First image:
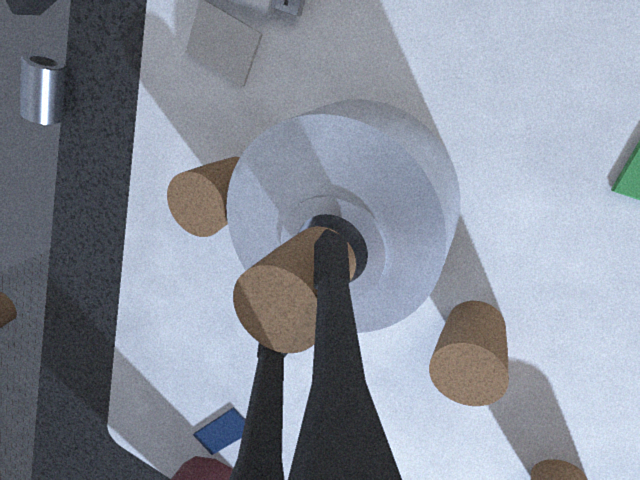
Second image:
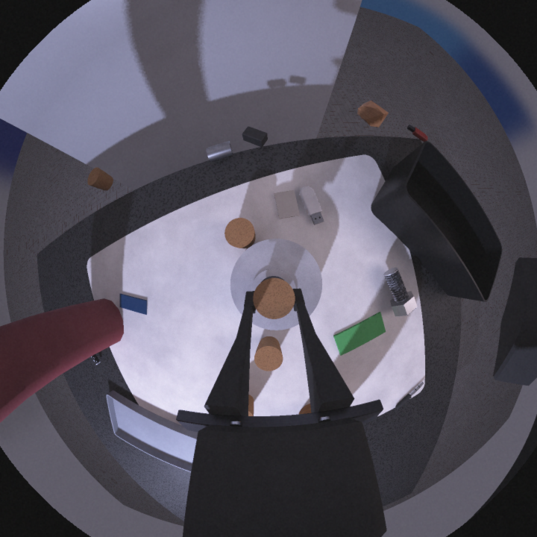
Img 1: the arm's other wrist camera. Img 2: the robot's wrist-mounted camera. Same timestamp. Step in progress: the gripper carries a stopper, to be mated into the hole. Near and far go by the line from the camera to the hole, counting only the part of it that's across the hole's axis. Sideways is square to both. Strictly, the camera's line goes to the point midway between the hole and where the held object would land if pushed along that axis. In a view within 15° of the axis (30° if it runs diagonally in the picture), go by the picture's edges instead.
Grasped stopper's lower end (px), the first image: [322, 258]
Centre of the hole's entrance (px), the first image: [330, 250]
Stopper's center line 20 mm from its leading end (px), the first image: [299, 284]
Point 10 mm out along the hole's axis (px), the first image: [320, 261]
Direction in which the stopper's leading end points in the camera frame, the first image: [0.38, -0.38, 0.84]
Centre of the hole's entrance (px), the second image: [273, 291]
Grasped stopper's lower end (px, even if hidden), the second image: [273, 292]
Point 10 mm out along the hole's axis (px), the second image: [273, 292]
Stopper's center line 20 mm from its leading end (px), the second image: [273, 295]
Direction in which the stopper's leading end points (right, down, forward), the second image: [0.02, -0.01, 1.00]
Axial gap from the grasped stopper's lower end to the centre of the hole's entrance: 7.9 mm
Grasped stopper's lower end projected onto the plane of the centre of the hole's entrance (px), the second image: [273, 291]
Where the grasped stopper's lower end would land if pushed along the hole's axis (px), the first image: [330, 250]

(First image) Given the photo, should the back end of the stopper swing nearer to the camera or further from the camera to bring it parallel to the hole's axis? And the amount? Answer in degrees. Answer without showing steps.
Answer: 0.0 degrees
